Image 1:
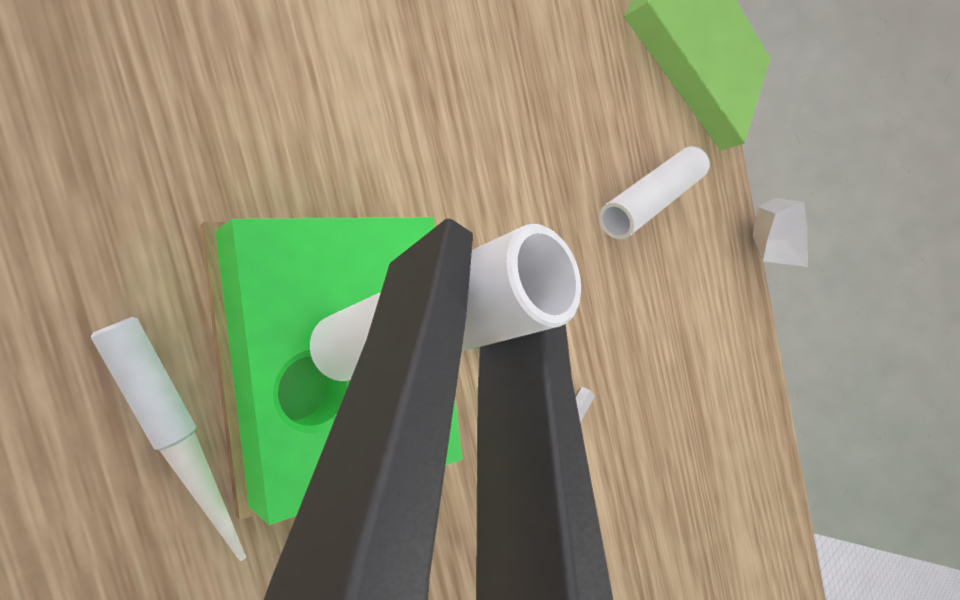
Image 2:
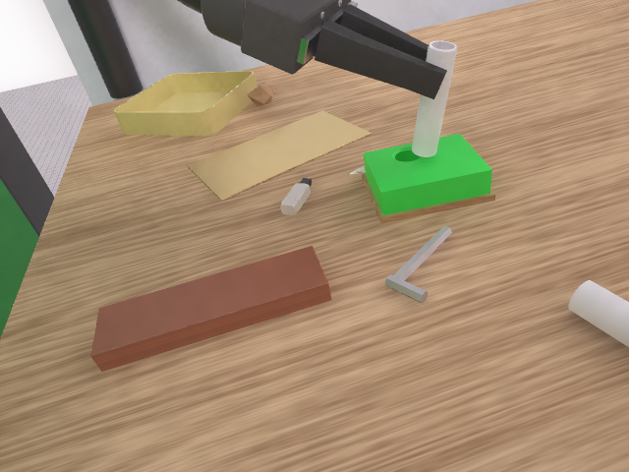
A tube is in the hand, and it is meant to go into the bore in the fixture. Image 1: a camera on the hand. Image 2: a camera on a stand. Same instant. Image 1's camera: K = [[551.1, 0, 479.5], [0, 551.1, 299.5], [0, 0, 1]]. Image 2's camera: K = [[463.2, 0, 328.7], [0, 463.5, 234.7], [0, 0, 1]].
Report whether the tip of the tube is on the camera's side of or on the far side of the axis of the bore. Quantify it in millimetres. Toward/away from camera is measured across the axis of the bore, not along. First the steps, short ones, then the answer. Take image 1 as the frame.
Image 1: tip at (342, 347), bore at (315, 390)
Image 2: tip at (424, 150), bore at (407, 154)
Let g be the gap along the axis, d the offset away from image 1's camera, and s the offset downward in image 1
s ≈ -13.8 mm
In image 1 it looks 4.5 mm out along the axis: 0.36 g + 0.93 d + 0.1 s = 4.5
In image 2 it looks 1.9 mm out along the axis: 0.88 g - 0.48 d = 1.9
Solving: g = 4.6 mm, d = 4.5 mm
Final answer: far side, 4.5 mm
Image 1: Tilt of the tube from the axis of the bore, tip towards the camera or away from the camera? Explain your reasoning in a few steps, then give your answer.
Tip at (342, 347)
50 mm back along its center line: (438, 312)
If it were straight, that would be at (427, 347)
The difference has a component of 8.7 px away from the camera
At about 3.61 px/mm, that's 8.7 / 3.61 = 2.4 mm
Its back end leans asin(2.4 / 50) = 3° that way, so its tip points towards the camera
Final answer: towards
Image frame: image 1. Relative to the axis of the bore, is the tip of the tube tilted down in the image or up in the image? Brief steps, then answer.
Tip at (342, 347)
50 mm back along its center line: (438, 312)
If it were straight, that would be at (427, 347)
The difference has a component of 36.5 px up in the image
At about 4.22 px/mm, that's 36.5 / 4.22 = 8.6 mm
Its back end leans asin(8.6 / 50) = 10° that way, so its tip points down in the image
Final answer: down
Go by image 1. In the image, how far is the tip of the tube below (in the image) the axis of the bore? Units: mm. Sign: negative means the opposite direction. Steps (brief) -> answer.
Tip at (342, 347), bore at (315, 390)
Gap along the axis ≈ 4.7 mm
Pushed straight in, it lands at (336, 347)
Its miss has a component of 45.4 px up in the image
Scale that way ≈ 3.28 px/mm
Offset = 45.4 / 3.28 = 13.8 mm
Final answer: -13.8
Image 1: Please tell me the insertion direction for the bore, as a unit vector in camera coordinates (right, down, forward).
[-0.60, 0.07, 0.80]
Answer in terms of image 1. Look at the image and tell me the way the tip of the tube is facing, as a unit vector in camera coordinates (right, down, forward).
[-0.64, 0.23, 0.73]
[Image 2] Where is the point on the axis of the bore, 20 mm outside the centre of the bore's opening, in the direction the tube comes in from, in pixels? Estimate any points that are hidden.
(406, 132)
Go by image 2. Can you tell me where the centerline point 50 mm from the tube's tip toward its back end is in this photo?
(434, 93)
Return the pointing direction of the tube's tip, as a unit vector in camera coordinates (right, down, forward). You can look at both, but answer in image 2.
[-0.02, 0.75, 0.66]
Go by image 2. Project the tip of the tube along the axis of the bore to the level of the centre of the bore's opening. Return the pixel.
(424, 155)
